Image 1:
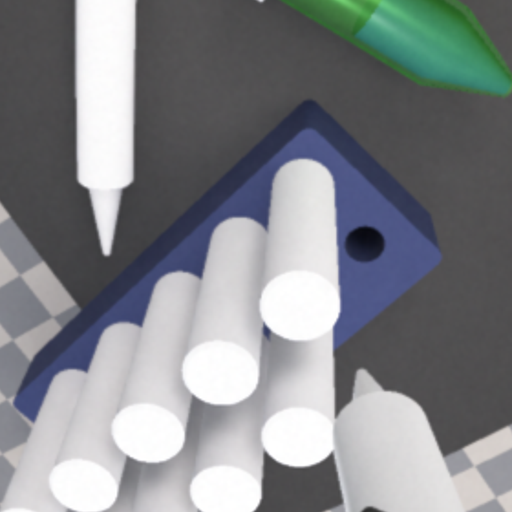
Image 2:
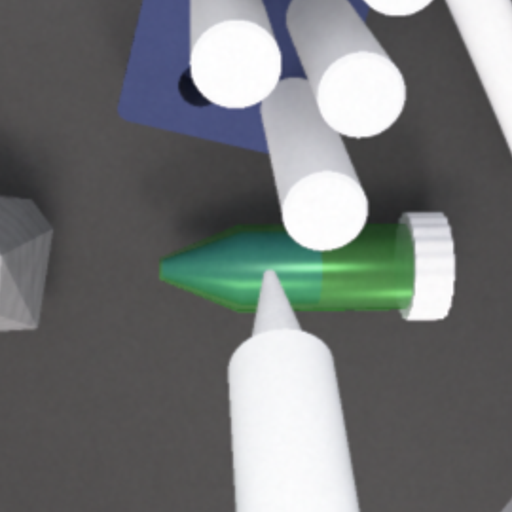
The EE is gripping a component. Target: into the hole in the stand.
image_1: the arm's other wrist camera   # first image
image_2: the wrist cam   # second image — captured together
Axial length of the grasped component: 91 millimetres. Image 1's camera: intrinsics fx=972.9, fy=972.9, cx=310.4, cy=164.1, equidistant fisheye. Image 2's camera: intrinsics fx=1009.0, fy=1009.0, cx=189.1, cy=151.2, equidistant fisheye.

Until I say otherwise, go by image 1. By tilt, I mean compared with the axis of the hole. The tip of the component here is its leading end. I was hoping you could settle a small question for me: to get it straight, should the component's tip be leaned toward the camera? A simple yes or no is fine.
Yes
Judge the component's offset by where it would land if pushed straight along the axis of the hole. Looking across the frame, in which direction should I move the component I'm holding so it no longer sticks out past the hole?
To the right.
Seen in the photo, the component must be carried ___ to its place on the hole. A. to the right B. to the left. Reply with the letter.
A
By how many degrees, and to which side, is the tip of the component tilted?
5.6° to the left
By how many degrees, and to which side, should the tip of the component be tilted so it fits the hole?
5.6° to the right
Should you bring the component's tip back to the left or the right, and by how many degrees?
The right, 5.6°
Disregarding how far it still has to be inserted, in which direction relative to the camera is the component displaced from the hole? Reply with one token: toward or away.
toward
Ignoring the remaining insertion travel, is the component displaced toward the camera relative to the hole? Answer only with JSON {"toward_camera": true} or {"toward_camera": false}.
{"toward_camera": true}
